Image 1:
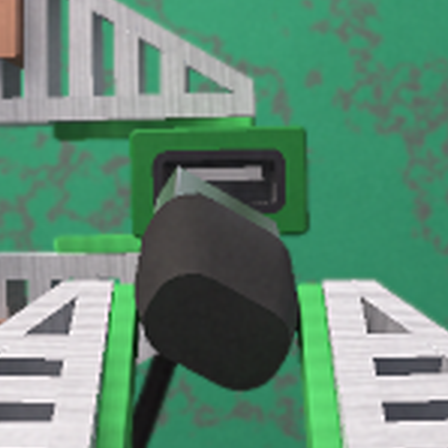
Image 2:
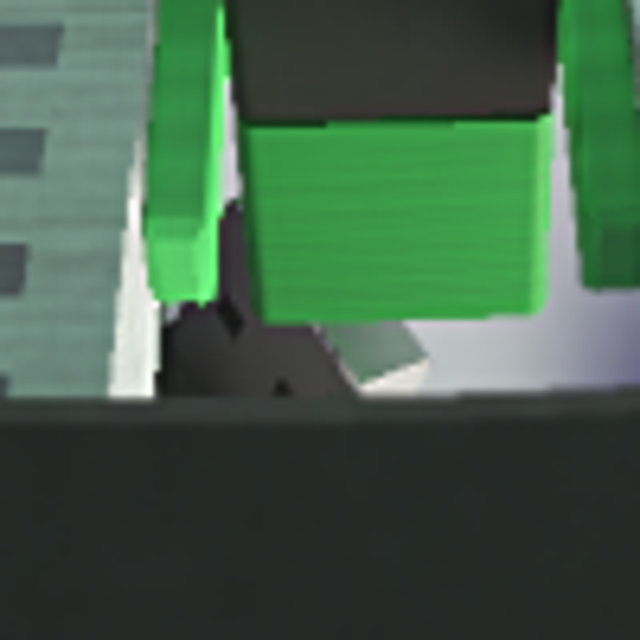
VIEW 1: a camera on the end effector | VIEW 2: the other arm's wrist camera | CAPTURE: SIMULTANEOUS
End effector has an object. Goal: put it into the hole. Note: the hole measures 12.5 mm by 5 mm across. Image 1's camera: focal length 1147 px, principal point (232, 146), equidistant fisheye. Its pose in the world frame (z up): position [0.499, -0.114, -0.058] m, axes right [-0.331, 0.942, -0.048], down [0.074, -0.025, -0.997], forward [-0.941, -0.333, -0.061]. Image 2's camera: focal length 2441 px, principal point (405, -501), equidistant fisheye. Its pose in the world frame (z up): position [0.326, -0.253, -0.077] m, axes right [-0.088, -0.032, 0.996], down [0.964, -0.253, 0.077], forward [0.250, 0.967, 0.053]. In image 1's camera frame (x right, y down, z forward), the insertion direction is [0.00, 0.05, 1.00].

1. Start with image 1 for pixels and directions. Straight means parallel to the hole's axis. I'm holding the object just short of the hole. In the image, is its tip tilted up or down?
Up
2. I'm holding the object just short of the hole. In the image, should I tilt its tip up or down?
Down
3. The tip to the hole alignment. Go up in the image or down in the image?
up
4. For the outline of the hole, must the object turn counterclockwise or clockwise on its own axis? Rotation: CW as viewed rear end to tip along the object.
counterclockwise
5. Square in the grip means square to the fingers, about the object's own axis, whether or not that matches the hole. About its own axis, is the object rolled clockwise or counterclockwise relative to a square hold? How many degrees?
clockwise, 31.4 degrees
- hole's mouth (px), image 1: (219, 182)
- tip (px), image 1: (216, 211)
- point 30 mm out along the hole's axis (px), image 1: (216, 176)
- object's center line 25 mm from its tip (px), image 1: (216, 312)
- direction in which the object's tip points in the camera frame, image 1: [-0.01, -0.28, 0.96]
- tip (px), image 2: (330, 277)
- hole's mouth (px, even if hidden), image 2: (394, 148)
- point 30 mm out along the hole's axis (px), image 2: (404, 504)
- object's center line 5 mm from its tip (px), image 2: (300, 336)
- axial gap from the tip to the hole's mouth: 9.1 mm
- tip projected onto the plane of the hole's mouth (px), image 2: (322, 154)
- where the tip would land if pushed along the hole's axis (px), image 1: (217, 211)
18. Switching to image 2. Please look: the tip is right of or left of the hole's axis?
left
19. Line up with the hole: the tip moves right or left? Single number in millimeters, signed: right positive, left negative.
3.2
